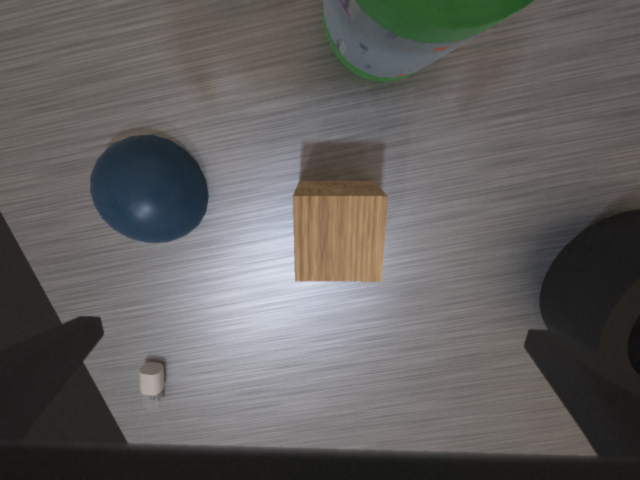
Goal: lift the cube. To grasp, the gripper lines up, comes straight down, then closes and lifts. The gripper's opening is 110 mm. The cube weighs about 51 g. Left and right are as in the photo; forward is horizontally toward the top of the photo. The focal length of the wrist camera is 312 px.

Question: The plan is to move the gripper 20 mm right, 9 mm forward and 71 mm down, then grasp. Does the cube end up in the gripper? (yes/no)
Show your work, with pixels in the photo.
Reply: Open fingertips: [241, 218] and [478, 225]
Their height above the table: 47 mm
Way in: clear.
Between the pads: nothing. They close 3 mm short of it.
Answer: no
